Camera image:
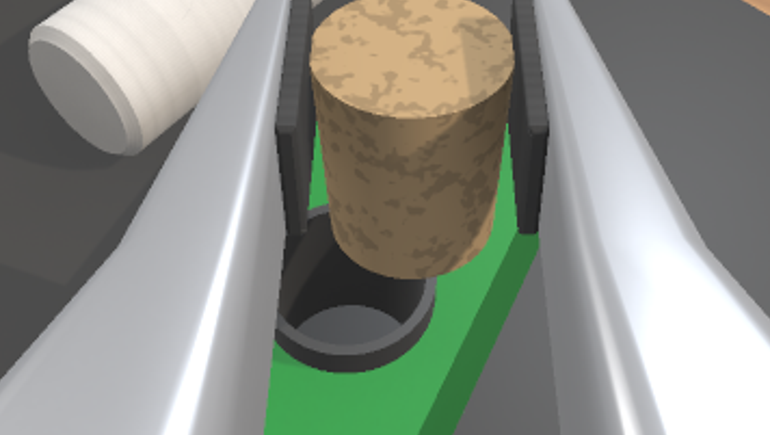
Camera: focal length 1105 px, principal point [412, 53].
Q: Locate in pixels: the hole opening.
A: [347, 274]

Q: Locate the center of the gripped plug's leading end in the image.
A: [412, 216]

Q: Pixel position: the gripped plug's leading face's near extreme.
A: [413, 279]

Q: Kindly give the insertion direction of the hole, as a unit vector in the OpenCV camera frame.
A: [-0.03, 0.69, 0.72]

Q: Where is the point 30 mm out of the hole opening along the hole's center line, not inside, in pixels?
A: [344, 140]

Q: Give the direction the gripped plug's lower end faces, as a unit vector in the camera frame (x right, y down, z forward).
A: [0.00, 0.79, 0.62]

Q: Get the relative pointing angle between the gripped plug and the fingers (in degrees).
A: 93°

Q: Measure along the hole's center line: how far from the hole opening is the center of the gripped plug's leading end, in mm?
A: 18 mm

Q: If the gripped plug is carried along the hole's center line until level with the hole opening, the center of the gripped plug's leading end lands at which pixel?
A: [408, 292]

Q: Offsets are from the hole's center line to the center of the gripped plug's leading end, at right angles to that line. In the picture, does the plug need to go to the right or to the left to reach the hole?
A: It needs to go to the left.

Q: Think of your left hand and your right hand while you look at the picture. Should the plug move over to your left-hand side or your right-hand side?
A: It should move over to the left-hand side.

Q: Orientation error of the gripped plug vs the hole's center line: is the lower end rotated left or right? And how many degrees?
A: Right, 1°

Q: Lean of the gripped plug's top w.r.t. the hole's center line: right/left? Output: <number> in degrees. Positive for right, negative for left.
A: -1

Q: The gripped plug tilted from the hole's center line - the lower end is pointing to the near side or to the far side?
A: Near side

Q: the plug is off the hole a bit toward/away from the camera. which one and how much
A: toward, 3 mm
